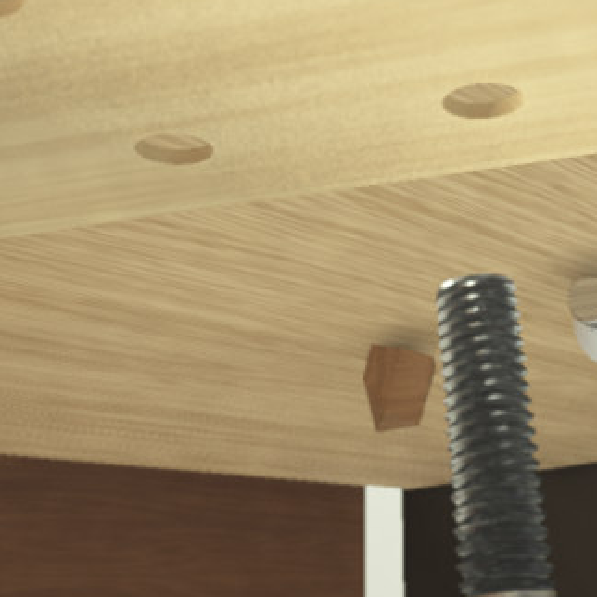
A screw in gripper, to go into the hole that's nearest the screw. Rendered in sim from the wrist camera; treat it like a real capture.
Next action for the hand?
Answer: Tilt the screw's rear end 3° to the left and 5° away from the viewer, pivoting on its tip. Move the screw 2.0 mm to the right and 2.0 mm away from the viewer. Then slide it straight in.

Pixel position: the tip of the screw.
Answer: (475, 285)

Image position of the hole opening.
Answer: (483, 101)

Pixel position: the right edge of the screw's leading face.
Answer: (514, 281)

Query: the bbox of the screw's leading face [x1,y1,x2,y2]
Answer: [436, 269, 514, 300]

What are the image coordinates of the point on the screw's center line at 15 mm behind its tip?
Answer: (493, 456)

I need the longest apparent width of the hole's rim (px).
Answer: 82

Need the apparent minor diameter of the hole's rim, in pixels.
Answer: 35

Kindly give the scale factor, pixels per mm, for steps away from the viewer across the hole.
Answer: 3.9

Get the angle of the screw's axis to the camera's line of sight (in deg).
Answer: 69

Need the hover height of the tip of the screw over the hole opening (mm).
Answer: 20.2

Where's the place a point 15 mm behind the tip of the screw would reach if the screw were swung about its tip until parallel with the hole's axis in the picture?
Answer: (485, 460)

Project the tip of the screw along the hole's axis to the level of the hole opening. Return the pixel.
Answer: (464, 94)

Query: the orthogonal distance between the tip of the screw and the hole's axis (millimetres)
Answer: 2.8
